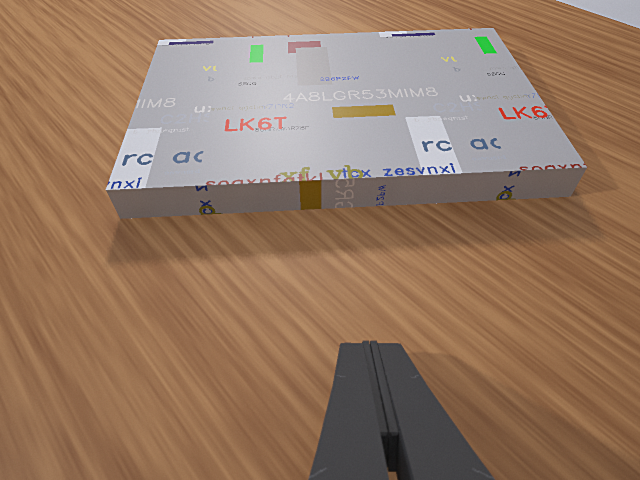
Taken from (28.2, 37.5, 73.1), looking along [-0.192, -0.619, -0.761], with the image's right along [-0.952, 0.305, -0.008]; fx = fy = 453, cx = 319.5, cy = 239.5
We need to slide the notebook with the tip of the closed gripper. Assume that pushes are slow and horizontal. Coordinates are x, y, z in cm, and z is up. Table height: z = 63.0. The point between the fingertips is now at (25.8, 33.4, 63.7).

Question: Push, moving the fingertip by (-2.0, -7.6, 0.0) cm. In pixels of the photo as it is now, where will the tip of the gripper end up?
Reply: (339, 139)

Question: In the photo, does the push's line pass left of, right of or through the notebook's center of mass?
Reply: Through it

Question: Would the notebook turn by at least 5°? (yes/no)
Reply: no
